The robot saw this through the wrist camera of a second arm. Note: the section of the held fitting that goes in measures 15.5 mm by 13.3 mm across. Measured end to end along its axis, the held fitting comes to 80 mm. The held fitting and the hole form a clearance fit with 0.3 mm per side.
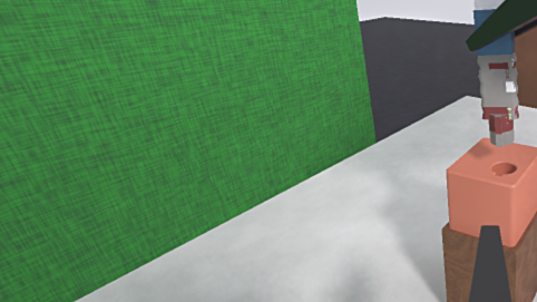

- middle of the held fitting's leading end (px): x=502, y=141
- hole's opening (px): x=504, y=167
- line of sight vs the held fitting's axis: 68°
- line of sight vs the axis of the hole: 61°
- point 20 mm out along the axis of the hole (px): x=504, y=135
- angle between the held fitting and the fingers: 61°
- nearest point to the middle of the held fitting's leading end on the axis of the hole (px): x=504, y=142
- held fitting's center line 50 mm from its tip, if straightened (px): x=502, y=50

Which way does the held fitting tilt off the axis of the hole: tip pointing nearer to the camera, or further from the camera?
nearer

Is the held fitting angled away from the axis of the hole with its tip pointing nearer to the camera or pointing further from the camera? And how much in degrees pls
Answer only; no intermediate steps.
nearer, 4°

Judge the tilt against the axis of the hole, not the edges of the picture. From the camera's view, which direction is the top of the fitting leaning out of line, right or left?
Left

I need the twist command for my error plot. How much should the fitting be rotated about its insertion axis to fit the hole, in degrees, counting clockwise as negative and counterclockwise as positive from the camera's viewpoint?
-15°

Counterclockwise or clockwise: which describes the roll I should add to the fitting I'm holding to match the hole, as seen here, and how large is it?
Clockwise, 15°.
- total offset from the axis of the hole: 2 mm
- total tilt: 5°
